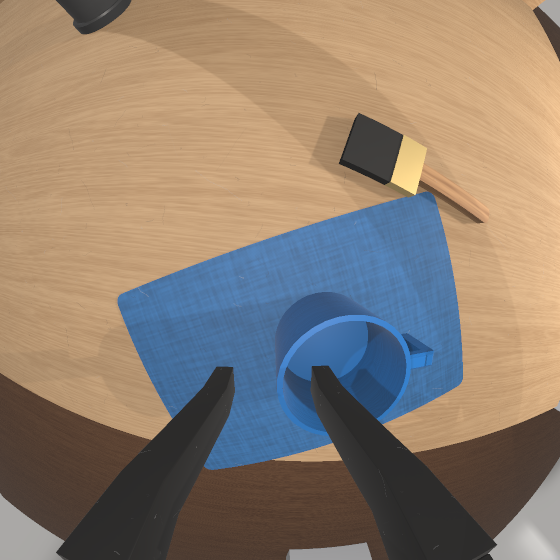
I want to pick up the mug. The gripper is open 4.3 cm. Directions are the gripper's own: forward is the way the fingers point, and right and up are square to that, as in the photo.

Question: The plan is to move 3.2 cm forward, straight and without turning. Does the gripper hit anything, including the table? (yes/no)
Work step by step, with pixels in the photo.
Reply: Path of the gripper's tip: [272, 380] to [272, 356]
Height above the table: 8.2 cm to 5.0 cm
Nothing is in the way.
Answer: no
